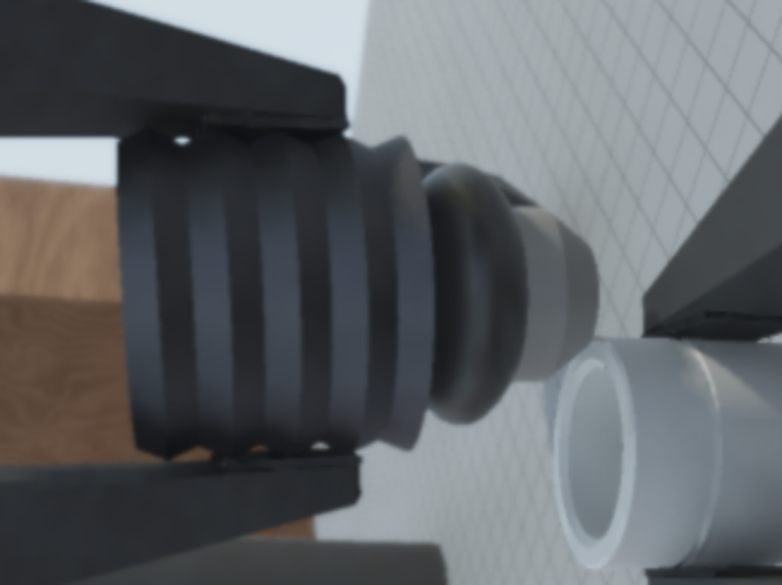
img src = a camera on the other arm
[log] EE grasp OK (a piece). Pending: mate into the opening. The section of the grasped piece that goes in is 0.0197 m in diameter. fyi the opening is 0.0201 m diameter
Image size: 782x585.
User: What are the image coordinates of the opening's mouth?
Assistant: (588, 453)
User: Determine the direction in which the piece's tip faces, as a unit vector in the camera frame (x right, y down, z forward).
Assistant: [0.97, -0.06, 0.25]
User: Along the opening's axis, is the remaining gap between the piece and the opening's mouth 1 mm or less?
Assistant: yes
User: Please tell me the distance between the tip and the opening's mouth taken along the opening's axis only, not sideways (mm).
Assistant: 0.5 mm
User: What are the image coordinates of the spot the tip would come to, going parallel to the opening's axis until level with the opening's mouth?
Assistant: (584, 296)
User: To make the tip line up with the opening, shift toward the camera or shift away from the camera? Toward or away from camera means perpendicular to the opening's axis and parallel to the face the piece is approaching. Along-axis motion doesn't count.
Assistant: toward
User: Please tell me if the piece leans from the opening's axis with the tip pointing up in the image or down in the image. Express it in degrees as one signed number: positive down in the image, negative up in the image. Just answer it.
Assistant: -2.8
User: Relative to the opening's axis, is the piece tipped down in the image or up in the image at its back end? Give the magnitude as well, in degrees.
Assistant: down, 2.8°
